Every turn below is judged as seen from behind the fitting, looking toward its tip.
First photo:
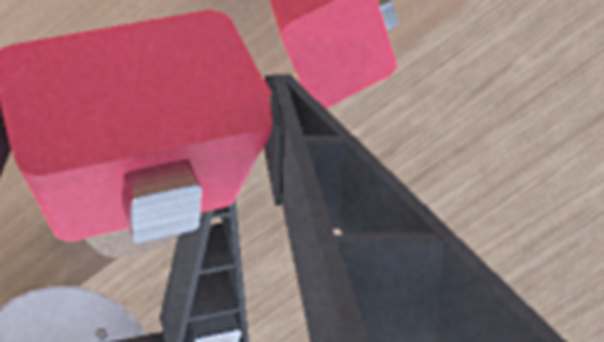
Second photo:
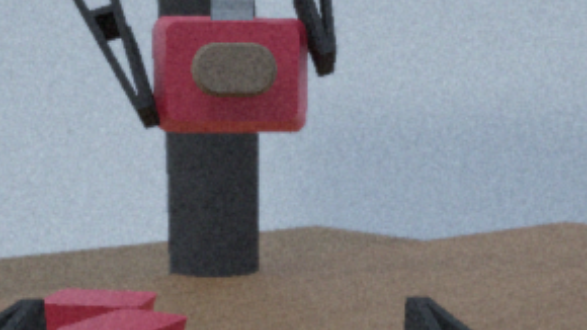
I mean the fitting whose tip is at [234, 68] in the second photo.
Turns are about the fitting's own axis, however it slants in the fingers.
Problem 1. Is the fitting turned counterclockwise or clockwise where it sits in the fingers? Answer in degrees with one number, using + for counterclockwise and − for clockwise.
16.8
